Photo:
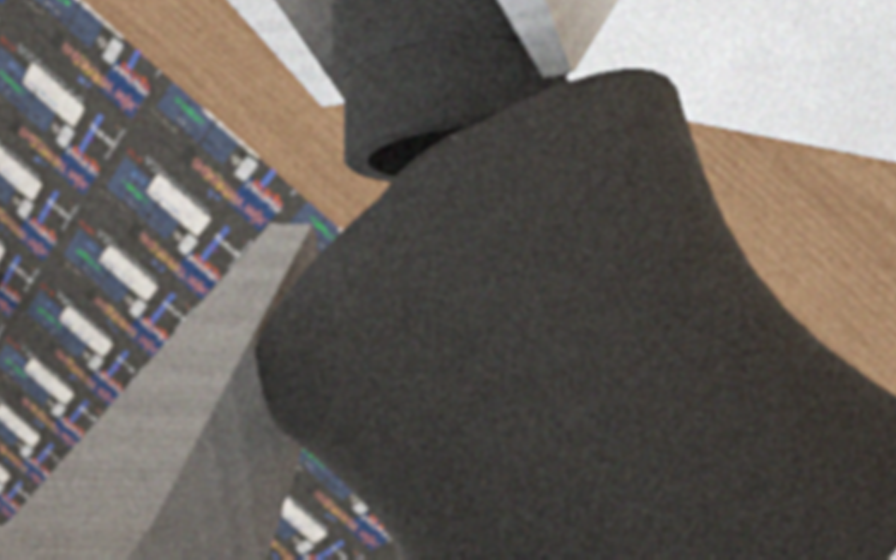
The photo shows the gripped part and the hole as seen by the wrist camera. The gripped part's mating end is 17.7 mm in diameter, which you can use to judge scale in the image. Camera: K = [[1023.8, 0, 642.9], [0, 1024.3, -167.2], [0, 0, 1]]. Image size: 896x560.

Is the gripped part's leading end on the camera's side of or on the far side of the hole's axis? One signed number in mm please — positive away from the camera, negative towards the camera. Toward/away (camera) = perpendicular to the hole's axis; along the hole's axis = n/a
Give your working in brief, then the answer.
Leading end at [448, 184], hole at [461, 154]
Gap along the axis ≈ 5.9 mm
Pushed straight in, it lands at [446, 121]
Its miss has a component of 33.8 px towards the camera
Scale that way ≈ 2.84 px/mm
Offset = 33.8 / 2.84 = 11.9 mm
Final answer: -11.9
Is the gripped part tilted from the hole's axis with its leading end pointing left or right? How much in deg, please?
Left, 28 deg
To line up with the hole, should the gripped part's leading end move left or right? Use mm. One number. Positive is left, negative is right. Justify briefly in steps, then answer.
Leading end at [448, 184], hole at [461, 154]
Gap along the axis ≈ 5.9 mm
Pushed straight in, it lands at [446, 121]
Its miss has a component of 13.0 px left
Scale that way ≈ 10.03 px/mm
Offset = 13.0 / 10.03 = 1.3 mm
Final answer: -1.3
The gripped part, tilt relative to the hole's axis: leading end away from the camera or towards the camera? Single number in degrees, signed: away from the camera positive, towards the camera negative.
14
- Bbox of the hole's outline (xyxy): [367, 126, 551, 179]
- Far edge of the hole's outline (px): [461, 177]
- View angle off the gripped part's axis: 66 deg
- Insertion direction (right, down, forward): [-0.13, -0.84, 0.52]
